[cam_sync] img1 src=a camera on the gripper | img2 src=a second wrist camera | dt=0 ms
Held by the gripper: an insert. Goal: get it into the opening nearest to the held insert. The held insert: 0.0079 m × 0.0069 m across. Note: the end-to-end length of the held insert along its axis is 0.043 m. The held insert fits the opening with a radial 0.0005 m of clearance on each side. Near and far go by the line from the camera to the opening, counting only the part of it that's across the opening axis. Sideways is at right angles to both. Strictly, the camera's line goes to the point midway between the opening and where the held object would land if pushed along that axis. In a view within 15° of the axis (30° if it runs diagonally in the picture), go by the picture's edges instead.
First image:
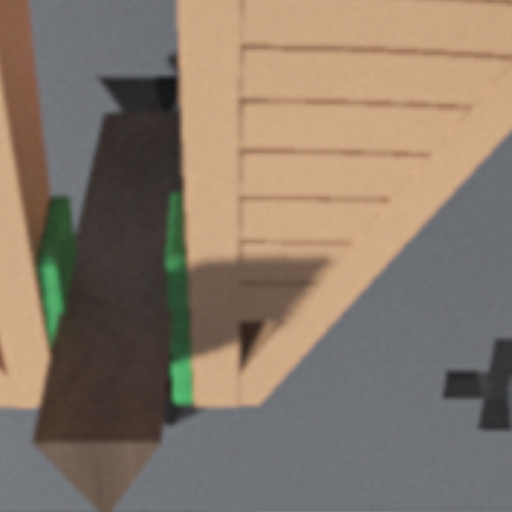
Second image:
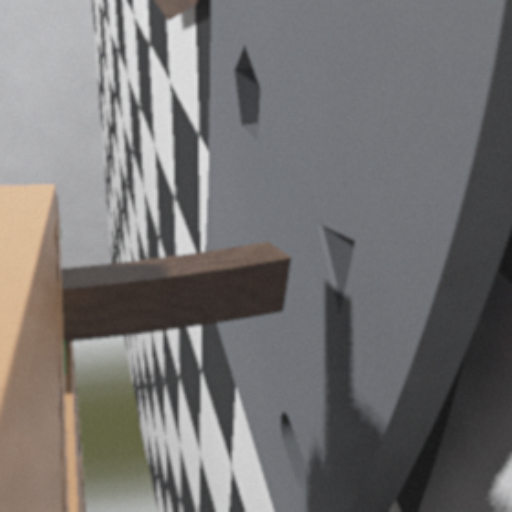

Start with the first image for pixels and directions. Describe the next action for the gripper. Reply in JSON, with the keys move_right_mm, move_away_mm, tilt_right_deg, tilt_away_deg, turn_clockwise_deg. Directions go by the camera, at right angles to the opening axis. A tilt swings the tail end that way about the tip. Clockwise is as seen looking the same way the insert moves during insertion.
{"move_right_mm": 0.0, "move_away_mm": 0.0, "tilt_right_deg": 0, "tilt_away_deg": 0, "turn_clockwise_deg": 0}
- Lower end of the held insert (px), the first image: (149, 133)
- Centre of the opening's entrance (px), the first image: (154, 103)
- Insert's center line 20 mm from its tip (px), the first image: (129, 256)
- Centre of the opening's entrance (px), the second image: (336, 259)
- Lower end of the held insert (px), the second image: (280, 270)
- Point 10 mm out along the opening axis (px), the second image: (244, 276)
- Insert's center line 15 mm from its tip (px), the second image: (134, 292)
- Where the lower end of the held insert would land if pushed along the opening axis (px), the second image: (336, 259)
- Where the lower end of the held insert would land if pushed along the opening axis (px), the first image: (154, 103)

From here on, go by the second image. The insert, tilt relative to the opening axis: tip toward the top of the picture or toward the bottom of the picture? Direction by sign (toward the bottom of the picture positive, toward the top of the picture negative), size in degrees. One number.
0.0
